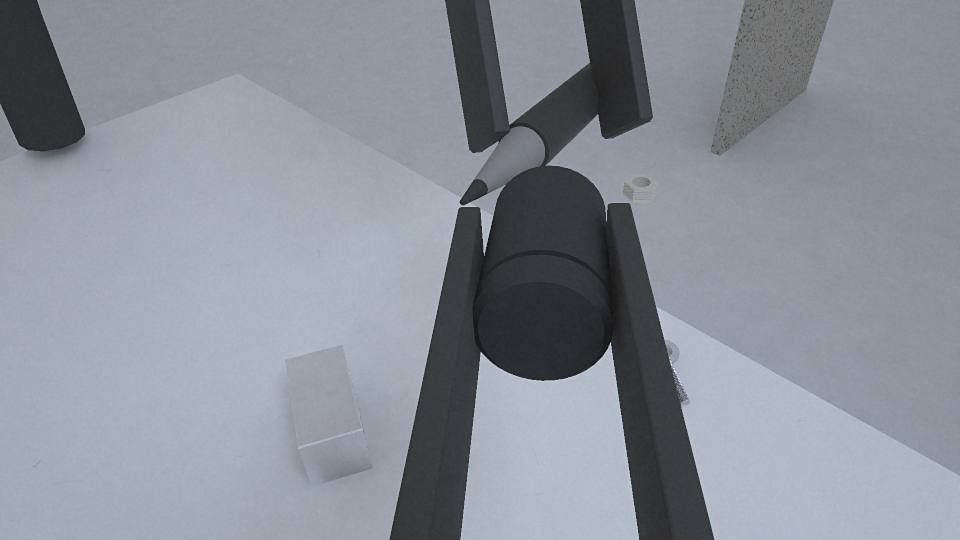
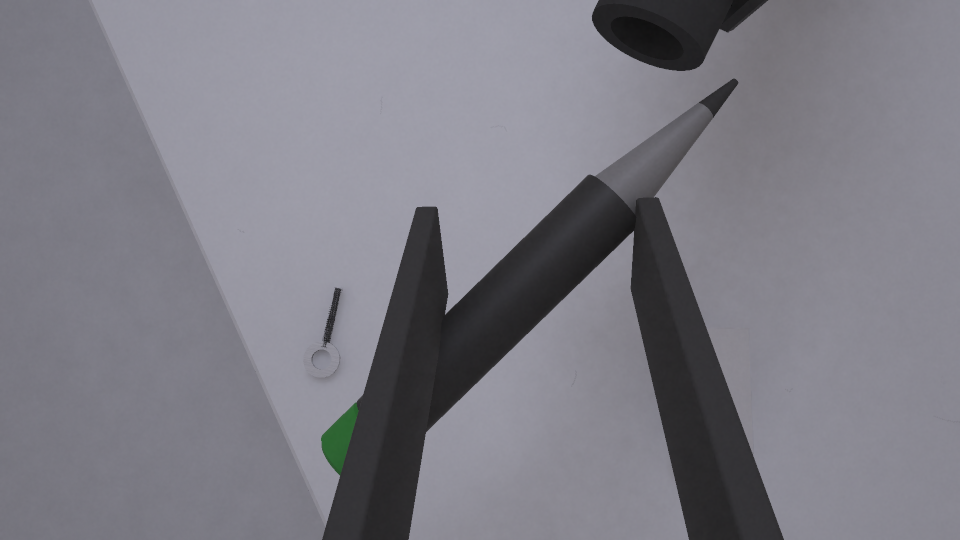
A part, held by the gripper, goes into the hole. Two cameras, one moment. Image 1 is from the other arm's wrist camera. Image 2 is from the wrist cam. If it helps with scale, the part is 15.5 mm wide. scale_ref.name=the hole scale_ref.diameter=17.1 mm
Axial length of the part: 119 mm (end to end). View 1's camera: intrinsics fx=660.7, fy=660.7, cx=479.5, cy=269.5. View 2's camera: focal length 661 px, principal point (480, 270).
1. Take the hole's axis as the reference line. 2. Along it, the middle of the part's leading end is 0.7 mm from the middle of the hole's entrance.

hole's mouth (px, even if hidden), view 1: (549, 216)
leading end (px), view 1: (462, 202)
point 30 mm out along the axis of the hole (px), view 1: (553, 163)
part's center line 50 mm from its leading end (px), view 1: (541, 133)
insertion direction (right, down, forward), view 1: [-0.13, 0.55, -0.82]
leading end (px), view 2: (735, 81)
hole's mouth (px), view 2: (646, 39)
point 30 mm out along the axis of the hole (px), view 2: (585, 162)
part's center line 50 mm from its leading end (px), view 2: (568, 244)
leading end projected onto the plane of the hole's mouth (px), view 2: (737, 78)
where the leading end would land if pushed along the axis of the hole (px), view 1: (461, 204)
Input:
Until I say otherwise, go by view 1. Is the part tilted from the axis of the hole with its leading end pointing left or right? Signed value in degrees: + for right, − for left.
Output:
-19
